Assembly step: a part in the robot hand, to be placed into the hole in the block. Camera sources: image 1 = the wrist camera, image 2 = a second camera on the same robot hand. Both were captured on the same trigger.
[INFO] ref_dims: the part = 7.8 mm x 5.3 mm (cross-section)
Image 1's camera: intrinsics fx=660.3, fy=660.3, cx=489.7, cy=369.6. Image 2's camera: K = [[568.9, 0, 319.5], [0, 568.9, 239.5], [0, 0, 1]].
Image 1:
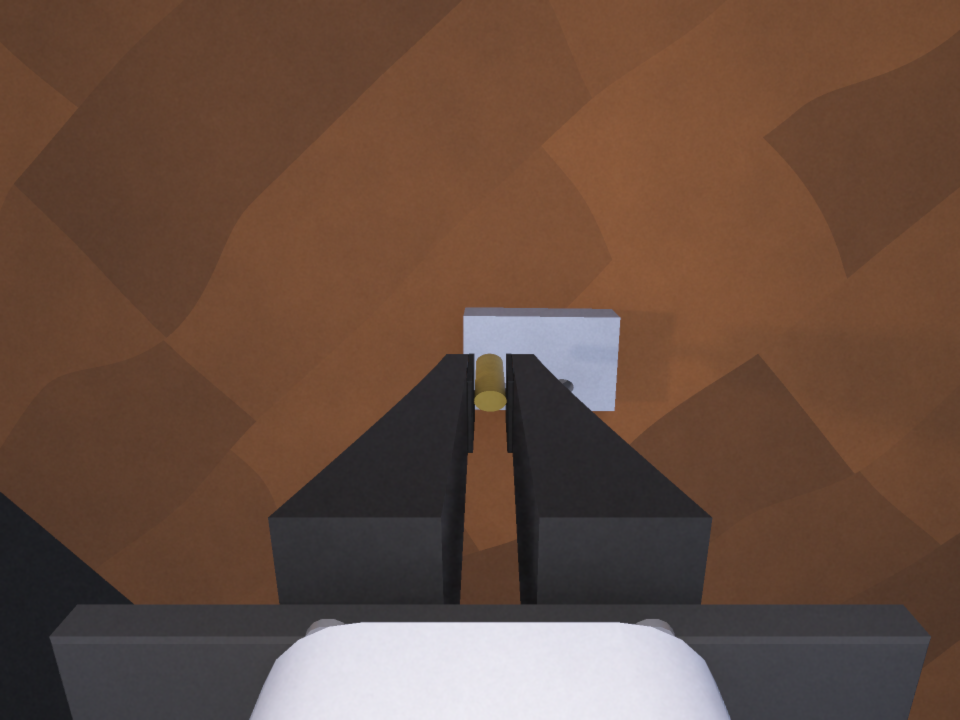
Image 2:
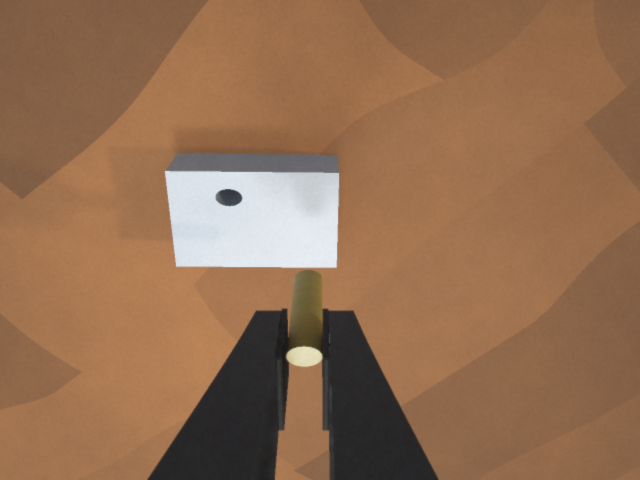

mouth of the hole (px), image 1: (561, 387)
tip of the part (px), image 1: (489, 362)
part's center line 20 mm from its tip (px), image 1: (489, 383)
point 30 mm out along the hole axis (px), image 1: (572, 416)
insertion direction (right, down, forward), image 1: [0.00, -0.26, 0.97]
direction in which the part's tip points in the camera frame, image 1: [-0.01, -0.28, 0.96]
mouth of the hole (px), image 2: (228, 197)
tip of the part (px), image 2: (308, 278)
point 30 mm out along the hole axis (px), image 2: (211, 244)
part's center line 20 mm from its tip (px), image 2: (306, 319)
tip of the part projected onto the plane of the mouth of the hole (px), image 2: (309, 240)
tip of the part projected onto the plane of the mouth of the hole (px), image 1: (489, 345)
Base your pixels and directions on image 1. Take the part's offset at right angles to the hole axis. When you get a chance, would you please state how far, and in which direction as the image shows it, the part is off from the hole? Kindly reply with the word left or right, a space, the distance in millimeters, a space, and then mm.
left 20 mm
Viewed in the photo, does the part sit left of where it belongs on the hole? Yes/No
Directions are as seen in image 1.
Yes
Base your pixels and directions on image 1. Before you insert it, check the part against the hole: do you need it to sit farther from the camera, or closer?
Farther
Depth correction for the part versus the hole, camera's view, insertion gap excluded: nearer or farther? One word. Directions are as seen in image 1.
farther
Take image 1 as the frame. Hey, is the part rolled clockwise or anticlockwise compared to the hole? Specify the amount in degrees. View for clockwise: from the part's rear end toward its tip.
1° anticlockwise
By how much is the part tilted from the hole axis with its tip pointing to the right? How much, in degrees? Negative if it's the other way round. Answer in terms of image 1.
0
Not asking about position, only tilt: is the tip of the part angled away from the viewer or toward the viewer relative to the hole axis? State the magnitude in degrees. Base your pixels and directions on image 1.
1° toward
